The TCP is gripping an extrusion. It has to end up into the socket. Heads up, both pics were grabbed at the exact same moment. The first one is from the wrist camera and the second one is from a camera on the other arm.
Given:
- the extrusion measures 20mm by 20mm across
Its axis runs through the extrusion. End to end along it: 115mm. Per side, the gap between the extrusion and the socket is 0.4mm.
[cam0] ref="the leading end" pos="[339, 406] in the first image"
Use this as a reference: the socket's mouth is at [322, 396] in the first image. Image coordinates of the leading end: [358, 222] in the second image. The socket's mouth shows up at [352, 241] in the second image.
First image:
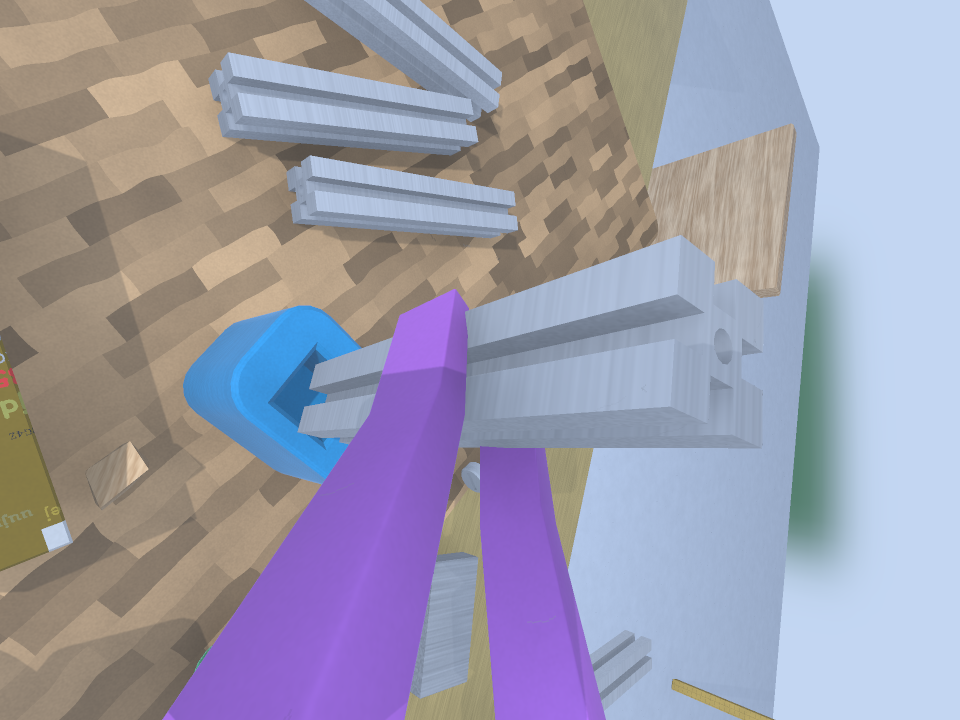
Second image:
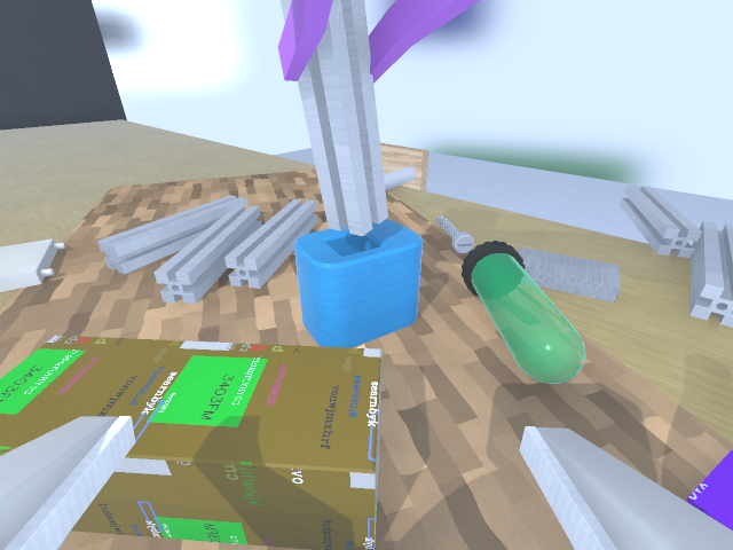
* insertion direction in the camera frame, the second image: [0.01, 0.87, 0.49]

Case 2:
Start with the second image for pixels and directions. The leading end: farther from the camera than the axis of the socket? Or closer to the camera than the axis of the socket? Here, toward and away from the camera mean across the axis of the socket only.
closer

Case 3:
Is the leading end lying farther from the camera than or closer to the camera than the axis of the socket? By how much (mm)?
closer, 0.9 mm

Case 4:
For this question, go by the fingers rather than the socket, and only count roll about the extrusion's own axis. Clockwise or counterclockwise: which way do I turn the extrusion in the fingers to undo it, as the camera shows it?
clockwise

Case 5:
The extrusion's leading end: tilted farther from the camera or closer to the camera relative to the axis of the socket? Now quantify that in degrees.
farther, 4.5°
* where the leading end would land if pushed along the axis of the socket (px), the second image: [358, 242]
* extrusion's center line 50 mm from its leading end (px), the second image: [340, 107]
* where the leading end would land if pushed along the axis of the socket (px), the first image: [322, 406]
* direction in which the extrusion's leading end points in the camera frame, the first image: [-0.60, 0.12, 0.79]
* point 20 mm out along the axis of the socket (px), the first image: [356, 396]
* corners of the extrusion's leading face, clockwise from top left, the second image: [328, 228], [354, 210], [388, 217], [362, 236]

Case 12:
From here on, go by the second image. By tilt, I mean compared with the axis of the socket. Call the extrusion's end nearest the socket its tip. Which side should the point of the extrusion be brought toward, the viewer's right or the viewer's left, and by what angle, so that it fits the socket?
The viewer's left, 7.4°

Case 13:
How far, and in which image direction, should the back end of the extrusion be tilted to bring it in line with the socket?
7.4° to the right

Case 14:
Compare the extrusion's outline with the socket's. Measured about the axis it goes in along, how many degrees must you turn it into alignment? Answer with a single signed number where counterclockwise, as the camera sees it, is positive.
-22.7 degrees
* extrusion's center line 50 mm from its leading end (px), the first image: [429, 392]
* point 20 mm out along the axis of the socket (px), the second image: [351, 200]
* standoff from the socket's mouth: 9.8 mm

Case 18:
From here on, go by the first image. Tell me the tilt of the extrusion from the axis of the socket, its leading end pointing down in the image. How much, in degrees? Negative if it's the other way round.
4.8

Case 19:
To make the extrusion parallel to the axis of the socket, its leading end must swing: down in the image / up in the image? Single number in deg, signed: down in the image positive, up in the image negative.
-4.8
